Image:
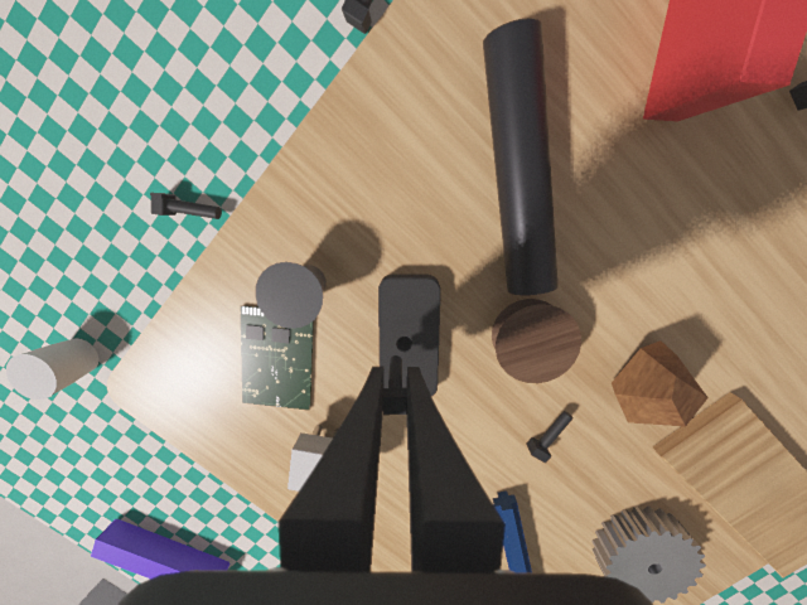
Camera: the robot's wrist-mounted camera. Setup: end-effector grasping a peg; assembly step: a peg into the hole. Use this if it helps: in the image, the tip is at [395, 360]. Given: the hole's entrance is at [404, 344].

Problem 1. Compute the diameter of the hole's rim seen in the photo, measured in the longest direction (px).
15

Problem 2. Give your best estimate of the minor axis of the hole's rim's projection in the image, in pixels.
14

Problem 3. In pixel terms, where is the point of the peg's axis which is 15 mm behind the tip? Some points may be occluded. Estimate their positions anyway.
[395, 381]

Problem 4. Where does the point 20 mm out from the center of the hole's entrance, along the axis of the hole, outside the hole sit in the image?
[403, 360]

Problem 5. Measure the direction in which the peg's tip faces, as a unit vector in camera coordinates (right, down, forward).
[0.00, -0.49, 0.87]

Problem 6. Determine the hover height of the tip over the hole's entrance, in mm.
12

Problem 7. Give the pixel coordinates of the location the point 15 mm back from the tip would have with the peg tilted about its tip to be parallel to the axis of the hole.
[393, 374]

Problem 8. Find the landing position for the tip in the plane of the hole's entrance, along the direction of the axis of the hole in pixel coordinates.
[397, 350]

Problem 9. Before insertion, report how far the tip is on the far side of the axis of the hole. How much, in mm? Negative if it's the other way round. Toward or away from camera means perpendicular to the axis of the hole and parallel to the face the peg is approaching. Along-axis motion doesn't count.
4

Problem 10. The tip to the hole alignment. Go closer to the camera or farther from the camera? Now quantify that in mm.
4 mm closer

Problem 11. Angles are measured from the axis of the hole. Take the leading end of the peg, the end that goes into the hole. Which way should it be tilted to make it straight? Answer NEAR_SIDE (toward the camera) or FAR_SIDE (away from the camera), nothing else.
FAR_SIDE

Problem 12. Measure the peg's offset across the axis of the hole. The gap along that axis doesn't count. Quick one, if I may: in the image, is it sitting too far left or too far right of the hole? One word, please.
left

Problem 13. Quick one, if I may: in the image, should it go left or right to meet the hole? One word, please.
right

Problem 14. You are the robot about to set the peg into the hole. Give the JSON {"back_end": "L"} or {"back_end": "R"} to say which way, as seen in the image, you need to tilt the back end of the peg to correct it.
{"back_end": "L"}

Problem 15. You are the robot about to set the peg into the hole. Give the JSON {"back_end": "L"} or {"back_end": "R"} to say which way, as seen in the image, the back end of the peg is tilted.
{"back_end": "R"}
